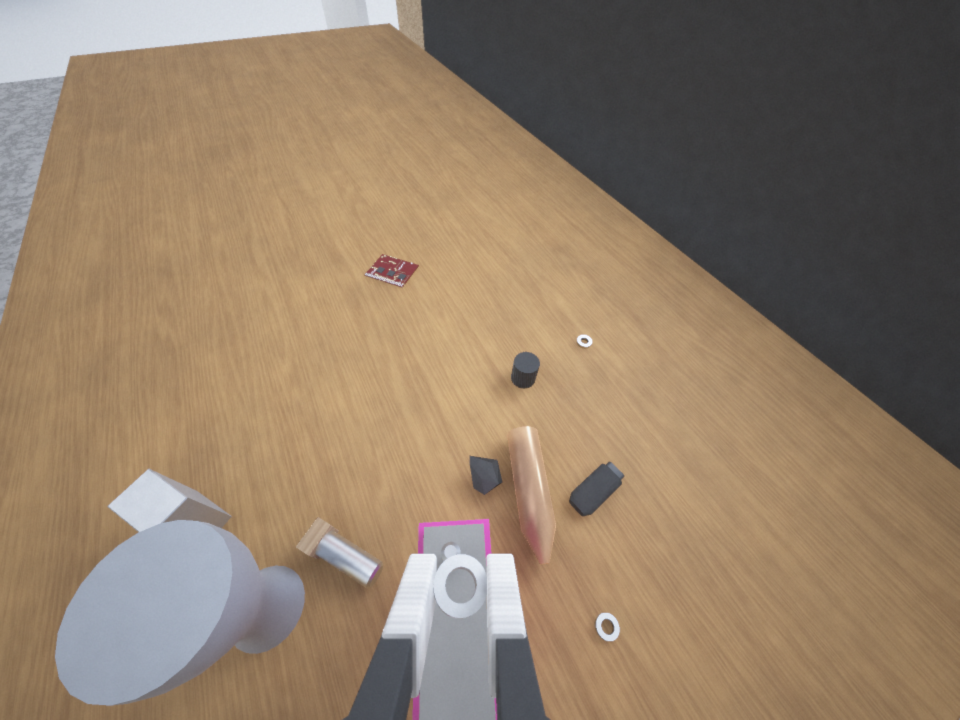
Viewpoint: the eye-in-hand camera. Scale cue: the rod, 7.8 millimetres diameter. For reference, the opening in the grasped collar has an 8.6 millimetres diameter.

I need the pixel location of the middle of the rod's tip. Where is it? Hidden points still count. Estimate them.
(450, 551)

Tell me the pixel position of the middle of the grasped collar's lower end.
(459, 586)

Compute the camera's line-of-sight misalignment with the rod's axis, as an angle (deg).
8 degrees

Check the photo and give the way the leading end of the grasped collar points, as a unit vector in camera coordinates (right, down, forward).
[-0.13, 0.60, 0.79]

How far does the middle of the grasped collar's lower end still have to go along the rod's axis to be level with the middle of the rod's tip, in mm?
Hard to tell from nearly end-on: probably 36 to 53 mm. A side view would settle it.

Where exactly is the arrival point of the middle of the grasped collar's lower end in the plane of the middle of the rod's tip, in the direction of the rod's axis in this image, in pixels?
(461, 593)

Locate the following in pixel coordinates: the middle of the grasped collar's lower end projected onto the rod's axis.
(445, 532)

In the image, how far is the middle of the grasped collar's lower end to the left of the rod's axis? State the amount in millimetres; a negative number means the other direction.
-4.6

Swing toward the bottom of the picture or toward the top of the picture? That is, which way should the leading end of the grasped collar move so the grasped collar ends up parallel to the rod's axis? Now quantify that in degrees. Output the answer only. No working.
up, 2 degrees

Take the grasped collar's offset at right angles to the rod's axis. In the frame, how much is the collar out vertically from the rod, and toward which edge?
14.0 mm, toward the bottom edge

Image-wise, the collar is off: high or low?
Low

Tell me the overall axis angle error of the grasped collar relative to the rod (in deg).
6 degrees
